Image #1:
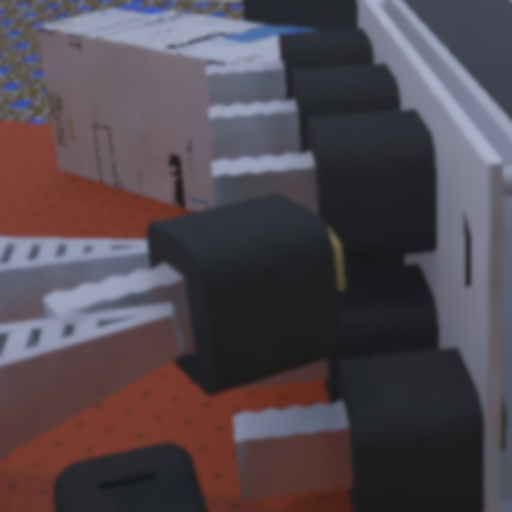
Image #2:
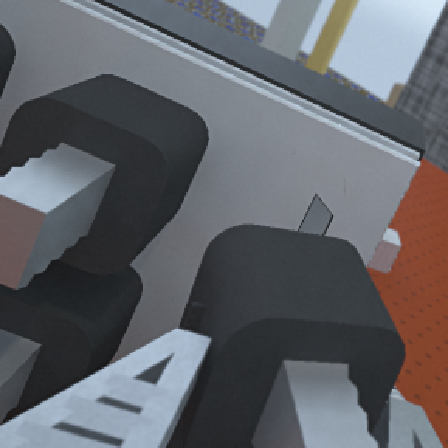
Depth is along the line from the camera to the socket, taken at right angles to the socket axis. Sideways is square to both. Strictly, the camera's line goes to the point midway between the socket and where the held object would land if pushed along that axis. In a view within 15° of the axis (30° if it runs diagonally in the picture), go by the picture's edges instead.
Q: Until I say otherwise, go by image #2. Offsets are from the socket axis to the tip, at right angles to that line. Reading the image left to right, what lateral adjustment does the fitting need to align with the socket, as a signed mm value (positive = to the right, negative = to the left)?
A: +5.1 mm

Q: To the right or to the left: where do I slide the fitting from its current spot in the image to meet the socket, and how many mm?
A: To the right, 5.1 mm

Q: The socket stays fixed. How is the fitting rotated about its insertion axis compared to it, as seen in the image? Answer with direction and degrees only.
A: counterclockwise 5.0 degrees

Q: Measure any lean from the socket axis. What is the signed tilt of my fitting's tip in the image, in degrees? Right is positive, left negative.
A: -21.8°

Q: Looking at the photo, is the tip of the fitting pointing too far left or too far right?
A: It's pointing too far left.
